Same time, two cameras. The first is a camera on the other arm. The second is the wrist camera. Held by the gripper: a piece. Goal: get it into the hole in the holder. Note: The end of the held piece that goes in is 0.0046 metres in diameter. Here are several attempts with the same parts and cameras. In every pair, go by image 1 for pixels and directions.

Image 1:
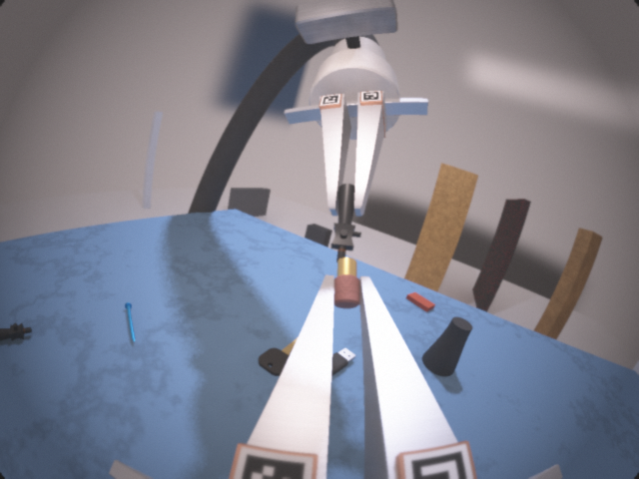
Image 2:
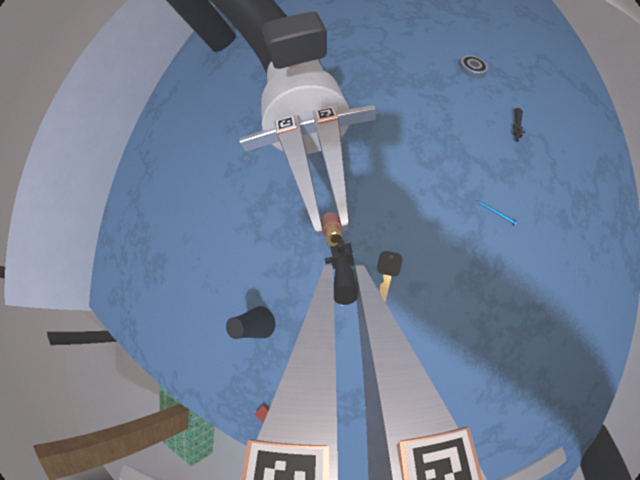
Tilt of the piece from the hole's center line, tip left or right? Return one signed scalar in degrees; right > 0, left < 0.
-5
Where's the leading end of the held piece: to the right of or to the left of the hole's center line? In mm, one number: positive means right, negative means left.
-3
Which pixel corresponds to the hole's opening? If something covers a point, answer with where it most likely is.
[347, 261]

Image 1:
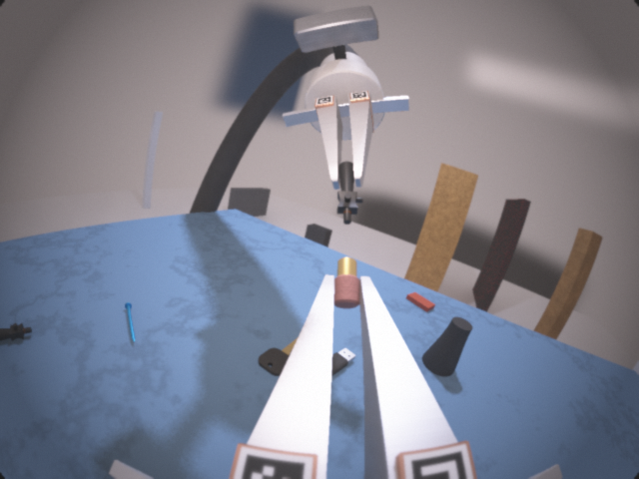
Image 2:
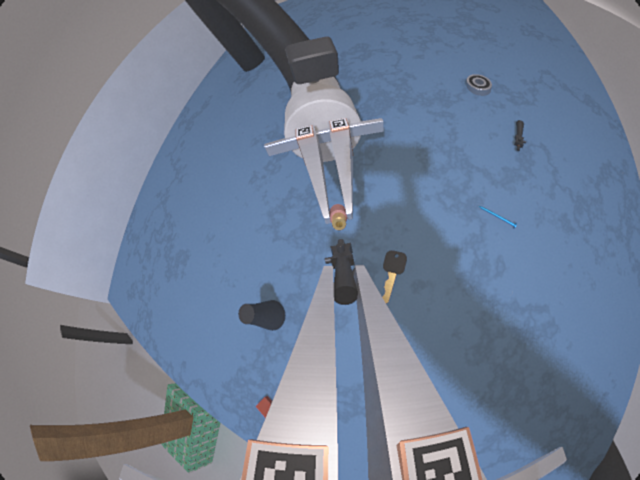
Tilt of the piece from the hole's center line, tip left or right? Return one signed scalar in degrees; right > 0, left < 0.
0
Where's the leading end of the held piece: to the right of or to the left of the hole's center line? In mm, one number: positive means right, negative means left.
0
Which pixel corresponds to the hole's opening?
[347, 261]

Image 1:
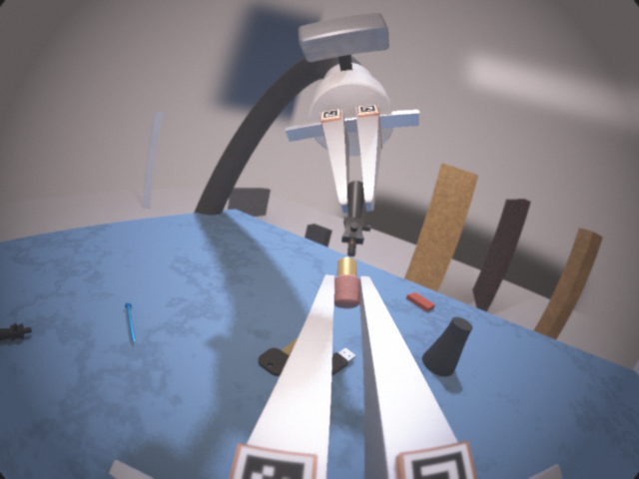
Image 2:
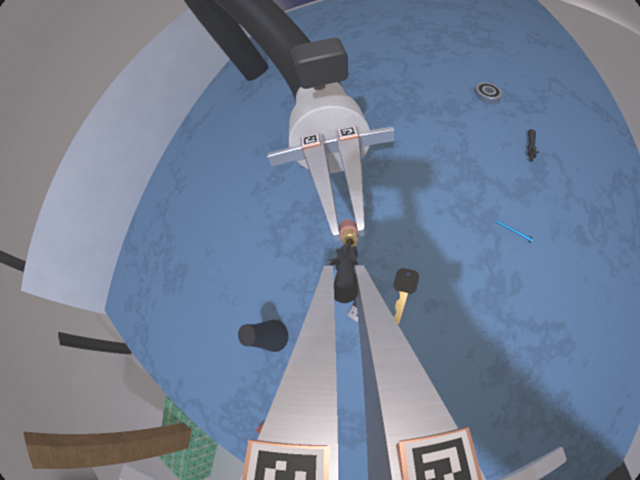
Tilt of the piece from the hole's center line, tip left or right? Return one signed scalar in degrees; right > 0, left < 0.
-5
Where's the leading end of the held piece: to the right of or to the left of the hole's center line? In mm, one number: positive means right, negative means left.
2
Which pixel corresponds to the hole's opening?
[347, 261]

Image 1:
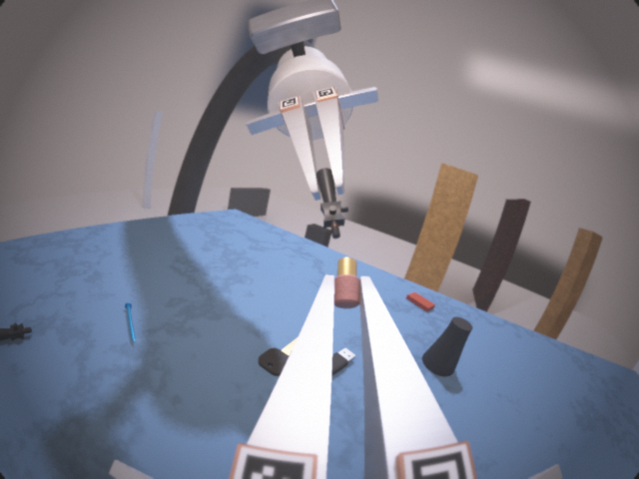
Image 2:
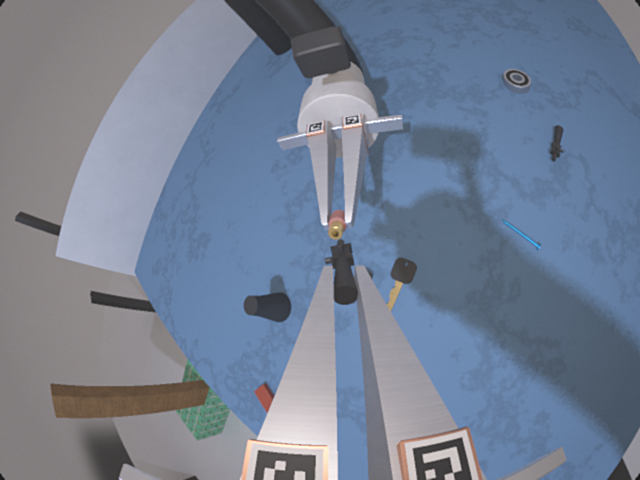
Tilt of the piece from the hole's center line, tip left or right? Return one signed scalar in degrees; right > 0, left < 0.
10
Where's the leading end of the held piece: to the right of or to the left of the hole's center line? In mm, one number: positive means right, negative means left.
-6
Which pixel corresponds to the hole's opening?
[347, 261]

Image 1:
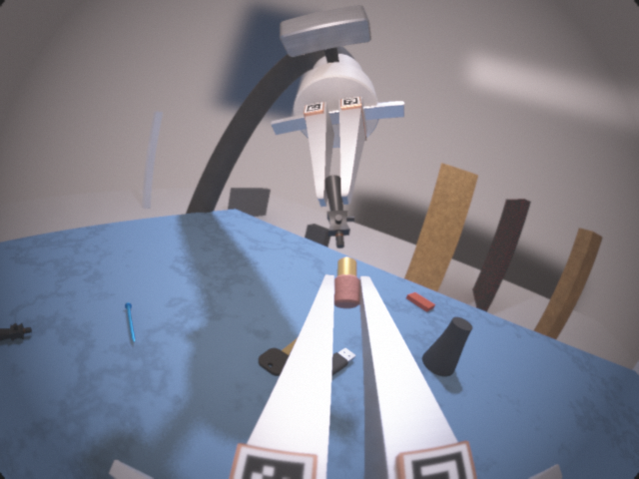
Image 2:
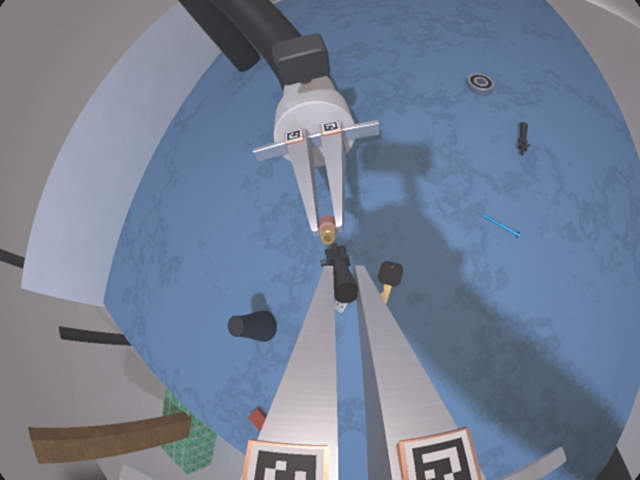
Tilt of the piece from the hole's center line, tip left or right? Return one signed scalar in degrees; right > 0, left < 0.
6
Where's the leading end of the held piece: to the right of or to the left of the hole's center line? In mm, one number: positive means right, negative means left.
-4
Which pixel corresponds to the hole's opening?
[347, 261]
